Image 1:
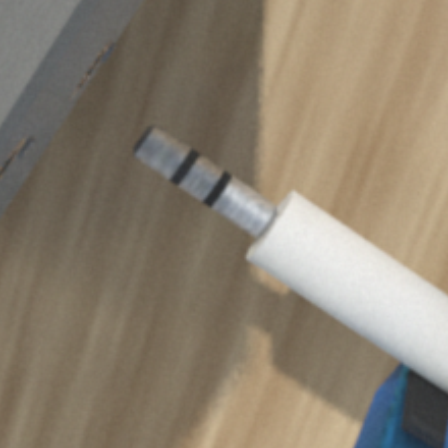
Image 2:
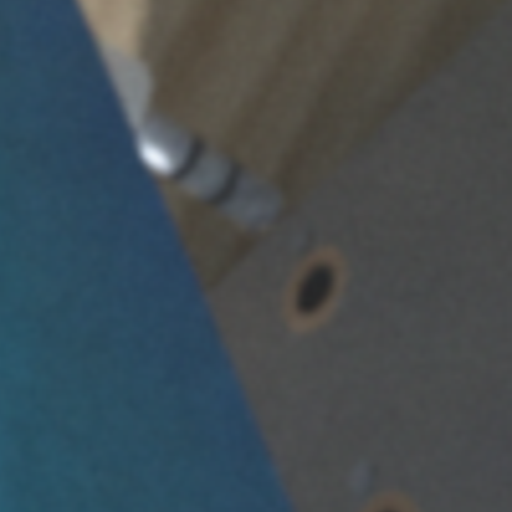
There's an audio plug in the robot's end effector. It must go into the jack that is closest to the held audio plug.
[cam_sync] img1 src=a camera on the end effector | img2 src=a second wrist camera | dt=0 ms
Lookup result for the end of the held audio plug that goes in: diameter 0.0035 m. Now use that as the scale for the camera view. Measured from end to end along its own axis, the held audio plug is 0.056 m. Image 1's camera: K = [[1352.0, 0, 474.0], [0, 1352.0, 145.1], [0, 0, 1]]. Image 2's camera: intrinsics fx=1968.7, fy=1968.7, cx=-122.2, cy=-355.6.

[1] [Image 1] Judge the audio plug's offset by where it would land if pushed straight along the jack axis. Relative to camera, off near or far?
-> Far
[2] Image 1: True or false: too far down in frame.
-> True
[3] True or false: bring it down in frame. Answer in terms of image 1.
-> False
